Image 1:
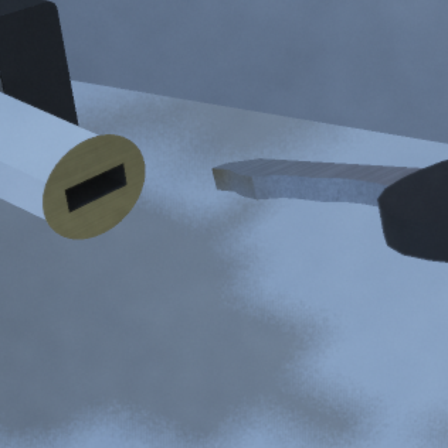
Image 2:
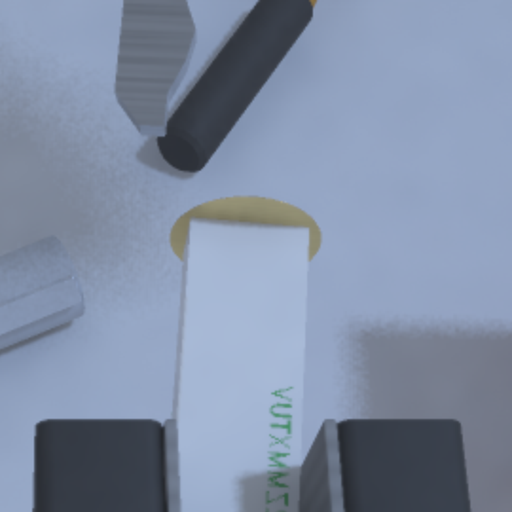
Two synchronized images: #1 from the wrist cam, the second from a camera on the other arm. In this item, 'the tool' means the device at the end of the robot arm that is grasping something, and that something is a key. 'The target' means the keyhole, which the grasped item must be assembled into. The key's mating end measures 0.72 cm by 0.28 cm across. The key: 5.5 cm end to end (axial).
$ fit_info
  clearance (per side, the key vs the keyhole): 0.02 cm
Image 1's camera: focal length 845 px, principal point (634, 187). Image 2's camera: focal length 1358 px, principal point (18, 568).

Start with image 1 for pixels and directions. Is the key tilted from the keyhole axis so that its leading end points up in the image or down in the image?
Down
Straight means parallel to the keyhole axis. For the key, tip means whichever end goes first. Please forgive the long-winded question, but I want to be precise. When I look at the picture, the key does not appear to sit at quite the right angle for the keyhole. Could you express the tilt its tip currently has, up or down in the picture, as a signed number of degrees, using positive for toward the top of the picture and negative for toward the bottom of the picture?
-13°
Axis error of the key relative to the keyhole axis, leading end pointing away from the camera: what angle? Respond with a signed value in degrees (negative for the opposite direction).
14
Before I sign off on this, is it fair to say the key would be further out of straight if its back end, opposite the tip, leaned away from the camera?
No
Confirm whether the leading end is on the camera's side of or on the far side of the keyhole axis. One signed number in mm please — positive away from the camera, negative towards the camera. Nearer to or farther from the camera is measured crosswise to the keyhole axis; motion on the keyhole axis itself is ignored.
6
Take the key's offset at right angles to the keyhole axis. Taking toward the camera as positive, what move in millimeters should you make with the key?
6 mm
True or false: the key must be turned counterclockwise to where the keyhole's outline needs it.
True
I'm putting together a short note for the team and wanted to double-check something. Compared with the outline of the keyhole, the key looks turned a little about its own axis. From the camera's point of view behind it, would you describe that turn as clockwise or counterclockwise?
Clockwise
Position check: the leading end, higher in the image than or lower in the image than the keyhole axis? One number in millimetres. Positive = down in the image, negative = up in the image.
-7
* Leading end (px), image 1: (221, 176)
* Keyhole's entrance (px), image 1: (96, 187)
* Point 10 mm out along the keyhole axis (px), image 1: (162, 217)
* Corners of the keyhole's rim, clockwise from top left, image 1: (64, 189), (123, 162), (126, 184), (68, 212)
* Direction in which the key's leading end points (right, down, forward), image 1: [-0.91, -0.06, 0.40]
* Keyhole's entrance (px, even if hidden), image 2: (244, 240)
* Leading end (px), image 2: (152, 130)
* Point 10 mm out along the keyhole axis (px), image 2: (250, 145)
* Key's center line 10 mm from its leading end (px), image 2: (163, 19)
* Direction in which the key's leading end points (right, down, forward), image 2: [-0.10, 0.99, 0.01]
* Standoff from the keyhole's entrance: 10 mm
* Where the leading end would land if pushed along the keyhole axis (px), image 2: (144, 224)
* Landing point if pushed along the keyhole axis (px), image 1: (159, 149)
